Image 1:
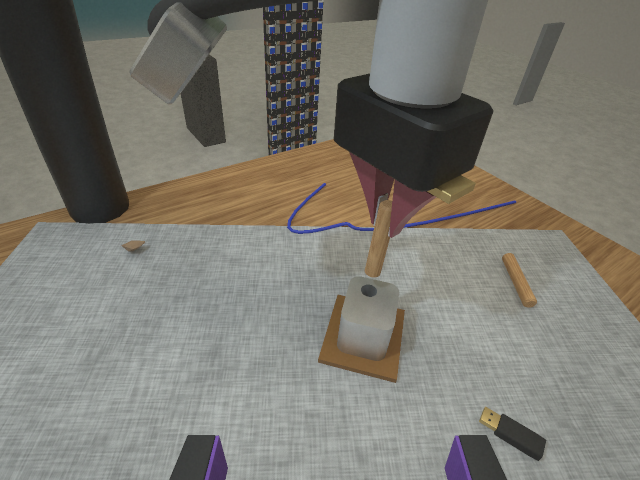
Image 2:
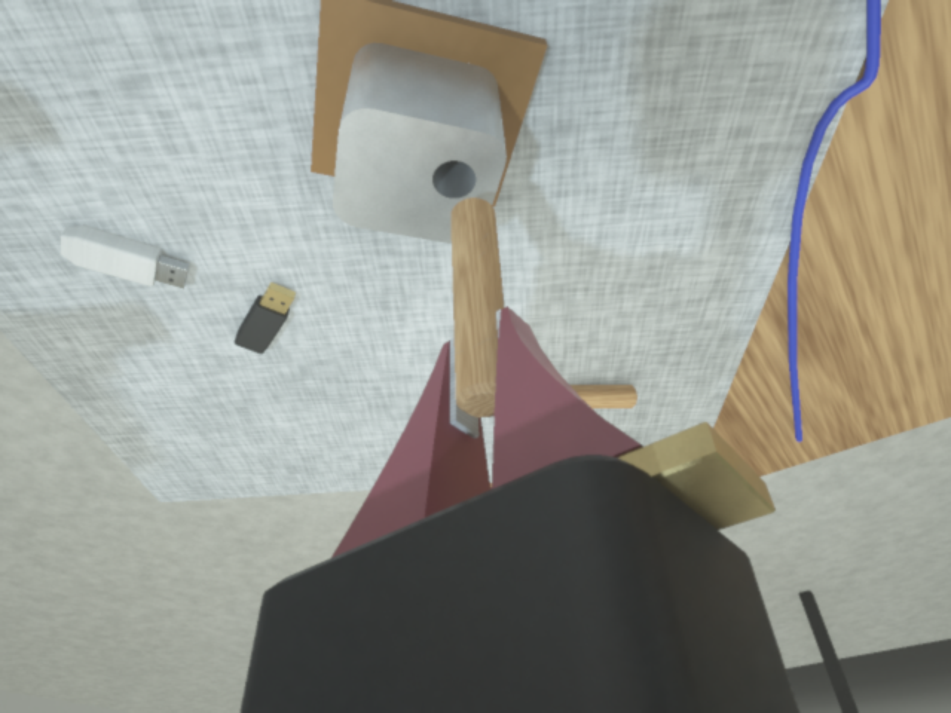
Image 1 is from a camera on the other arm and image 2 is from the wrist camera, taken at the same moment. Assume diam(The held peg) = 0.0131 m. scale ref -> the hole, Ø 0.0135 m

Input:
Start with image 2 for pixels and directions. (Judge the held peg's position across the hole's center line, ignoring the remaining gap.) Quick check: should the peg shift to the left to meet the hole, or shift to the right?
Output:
It should shift to the left.

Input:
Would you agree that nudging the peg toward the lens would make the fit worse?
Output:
No

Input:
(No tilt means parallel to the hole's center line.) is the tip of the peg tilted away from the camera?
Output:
no

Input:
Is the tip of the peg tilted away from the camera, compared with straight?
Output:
No

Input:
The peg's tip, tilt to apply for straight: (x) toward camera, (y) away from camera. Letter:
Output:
y
